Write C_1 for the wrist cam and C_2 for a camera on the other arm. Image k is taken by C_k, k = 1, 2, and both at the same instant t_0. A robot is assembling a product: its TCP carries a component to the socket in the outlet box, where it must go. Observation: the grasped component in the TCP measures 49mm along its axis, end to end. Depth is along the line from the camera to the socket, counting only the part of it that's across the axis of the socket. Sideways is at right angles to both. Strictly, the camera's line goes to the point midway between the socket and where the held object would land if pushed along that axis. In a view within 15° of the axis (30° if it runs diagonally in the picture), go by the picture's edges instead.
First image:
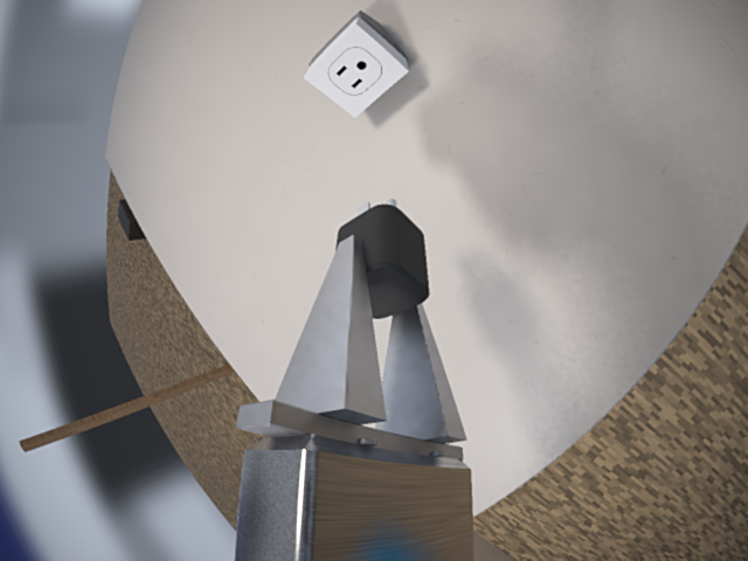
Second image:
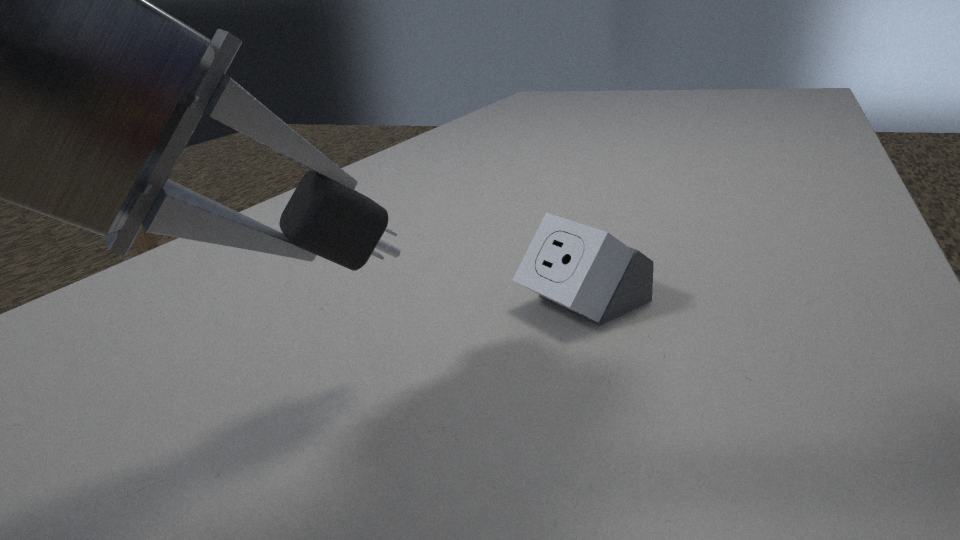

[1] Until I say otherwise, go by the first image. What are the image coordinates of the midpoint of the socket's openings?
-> (355, 71)
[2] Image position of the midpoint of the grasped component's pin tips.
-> (381, 207)
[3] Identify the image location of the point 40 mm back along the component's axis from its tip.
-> (380, 276)
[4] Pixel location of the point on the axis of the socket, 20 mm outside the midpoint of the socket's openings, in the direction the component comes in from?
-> (352, 82)
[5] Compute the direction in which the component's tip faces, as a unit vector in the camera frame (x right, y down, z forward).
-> [0.02, -0.81, 0.59]
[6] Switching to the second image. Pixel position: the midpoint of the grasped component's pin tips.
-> (392, 248)
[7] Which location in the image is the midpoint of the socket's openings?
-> (558, 256)
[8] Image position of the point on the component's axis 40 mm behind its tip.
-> (320, 214)
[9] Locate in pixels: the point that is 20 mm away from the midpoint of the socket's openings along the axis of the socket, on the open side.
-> (536, 242)
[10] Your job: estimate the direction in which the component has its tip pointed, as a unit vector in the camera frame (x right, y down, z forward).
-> [0.67, 0.35, 0.65]
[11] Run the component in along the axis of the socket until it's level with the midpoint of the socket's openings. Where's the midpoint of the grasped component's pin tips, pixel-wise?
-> (513, 307)
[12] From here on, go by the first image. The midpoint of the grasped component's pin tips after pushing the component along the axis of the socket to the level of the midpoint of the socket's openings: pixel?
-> (382, 120)
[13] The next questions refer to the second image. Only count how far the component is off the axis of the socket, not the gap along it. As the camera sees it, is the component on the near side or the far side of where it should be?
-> the far side
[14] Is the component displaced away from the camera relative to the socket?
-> Yes
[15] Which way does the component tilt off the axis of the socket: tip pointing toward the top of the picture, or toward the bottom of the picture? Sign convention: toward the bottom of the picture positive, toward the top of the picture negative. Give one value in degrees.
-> 0
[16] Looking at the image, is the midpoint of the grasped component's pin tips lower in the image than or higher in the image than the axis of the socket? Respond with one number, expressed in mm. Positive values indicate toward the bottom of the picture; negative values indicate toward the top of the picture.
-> +37.1
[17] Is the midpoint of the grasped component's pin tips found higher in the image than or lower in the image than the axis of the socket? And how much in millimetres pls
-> lower, 37.1 mm
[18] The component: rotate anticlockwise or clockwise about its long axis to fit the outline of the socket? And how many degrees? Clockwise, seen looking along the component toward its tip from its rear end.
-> anticlockwise, 6 degrees
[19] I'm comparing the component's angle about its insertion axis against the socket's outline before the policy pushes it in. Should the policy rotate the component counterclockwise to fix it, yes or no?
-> Yes.
